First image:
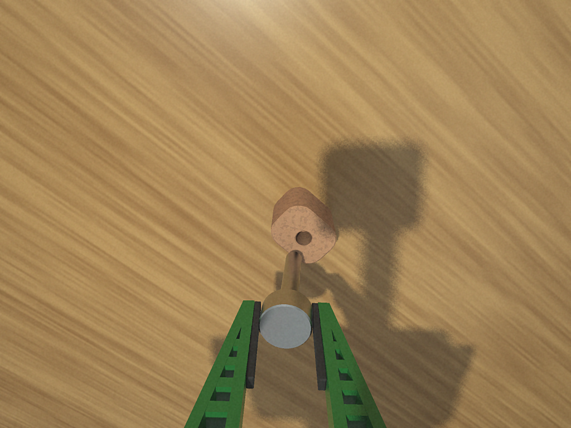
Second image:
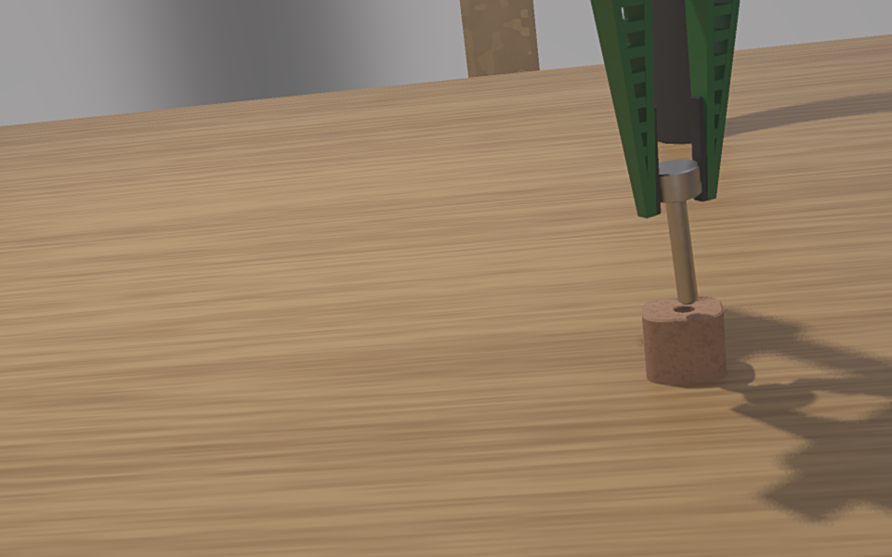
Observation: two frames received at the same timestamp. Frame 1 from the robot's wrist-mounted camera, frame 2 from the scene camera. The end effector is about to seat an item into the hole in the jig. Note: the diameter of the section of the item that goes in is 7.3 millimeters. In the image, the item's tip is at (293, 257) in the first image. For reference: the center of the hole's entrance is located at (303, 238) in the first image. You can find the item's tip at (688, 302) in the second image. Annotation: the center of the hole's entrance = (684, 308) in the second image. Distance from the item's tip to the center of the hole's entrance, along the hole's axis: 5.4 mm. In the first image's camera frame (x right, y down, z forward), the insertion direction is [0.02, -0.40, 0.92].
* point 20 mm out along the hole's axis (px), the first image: (304, 260)
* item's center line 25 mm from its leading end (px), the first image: (290, 286)
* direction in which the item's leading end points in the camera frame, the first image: [0.08, -0.38, 0.92]
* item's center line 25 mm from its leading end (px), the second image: (680, 237)
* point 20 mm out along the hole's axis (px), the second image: (681, 257)
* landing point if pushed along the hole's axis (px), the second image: (689, 316)
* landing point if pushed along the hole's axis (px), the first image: (294, 251)

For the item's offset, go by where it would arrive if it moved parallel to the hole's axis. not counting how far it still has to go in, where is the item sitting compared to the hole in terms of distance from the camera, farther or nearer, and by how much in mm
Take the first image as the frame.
farther, 7 mm

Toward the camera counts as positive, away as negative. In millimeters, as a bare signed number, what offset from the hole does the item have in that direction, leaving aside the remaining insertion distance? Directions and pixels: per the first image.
-7

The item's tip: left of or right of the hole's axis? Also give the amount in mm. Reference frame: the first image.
5 mm left

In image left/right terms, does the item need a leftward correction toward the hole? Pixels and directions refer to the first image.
No

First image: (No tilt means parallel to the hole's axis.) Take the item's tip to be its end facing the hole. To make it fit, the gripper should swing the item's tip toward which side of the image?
Left

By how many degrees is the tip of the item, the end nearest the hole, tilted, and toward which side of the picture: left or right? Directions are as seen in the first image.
3° to the right

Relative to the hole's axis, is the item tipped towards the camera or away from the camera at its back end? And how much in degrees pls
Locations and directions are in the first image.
1° towards

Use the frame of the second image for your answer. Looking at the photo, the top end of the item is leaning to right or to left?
left
